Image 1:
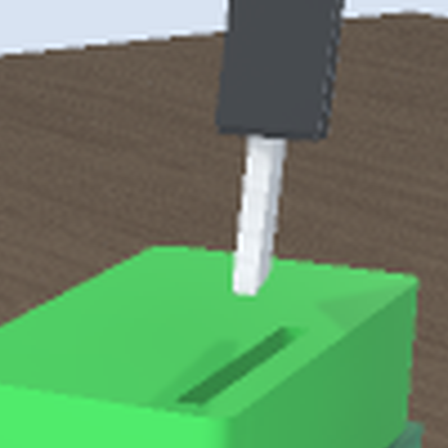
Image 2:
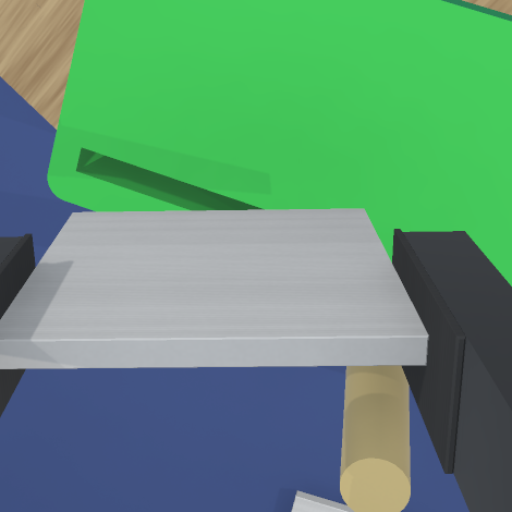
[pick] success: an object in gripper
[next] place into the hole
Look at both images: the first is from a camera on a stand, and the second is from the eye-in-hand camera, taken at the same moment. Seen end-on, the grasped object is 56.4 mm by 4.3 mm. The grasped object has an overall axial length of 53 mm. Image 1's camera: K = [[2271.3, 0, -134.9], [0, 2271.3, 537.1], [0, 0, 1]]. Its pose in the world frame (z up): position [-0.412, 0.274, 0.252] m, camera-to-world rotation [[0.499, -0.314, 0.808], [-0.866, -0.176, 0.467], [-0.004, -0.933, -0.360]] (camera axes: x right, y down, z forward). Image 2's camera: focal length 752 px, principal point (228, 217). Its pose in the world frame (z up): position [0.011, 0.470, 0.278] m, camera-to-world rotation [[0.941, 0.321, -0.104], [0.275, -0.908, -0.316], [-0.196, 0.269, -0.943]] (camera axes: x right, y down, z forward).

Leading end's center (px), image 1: (251, 283)
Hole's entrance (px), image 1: (245, 363)
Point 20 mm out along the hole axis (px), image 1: (251, 261)
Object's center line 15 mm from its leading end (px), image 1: (260, 204)
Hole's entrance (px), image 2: (202, 201)
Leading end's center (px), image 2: (218, 220)
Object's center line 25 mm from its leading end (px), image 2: (214, 269)
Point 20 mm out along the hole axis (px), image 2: (178, 227)
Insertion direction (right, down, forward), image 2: [0.20, -0.27, 0.94]
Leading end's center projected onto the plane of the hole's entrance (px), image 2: (232, 202)
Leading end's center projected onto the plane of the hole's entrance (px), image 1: (247, 354)
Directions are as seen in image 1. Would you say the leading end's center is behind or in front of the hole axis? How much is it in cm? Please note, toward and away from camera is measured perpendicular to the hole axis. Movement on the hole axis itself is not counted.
0.65 cm behind
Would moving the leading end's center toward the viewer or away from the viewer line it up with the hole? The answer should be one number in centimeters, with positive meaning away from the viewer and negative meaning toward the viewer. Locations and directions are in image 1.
-0.65
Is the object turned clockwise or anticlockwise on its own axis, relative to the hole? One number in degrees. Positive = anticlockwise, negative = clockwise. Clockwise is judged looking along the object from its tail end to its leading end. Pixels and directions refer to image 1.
17
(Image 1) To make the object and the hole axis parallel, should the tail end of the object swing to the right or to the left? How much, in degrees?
3° left
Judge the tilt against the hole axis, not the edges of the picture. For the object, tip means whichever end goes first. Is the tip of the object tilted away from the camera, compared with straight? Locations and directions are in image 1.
No
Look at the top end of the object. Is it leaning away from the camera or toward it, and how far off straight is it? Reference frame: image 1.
Away from the camera, 10 degrees
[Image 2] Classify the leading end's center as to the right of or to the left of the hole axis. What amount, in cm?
0.65 cm right
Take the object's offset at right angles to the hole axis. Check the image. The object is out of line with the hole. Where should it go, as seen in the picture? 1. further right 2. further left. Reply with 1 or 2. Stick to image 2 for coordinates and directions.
2
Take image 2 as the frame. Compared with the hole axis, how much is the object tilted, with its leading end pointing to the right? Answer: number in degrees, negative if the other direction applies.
-10
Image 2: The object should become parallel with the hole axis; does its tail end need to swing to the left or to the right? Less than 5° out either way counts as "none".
Left
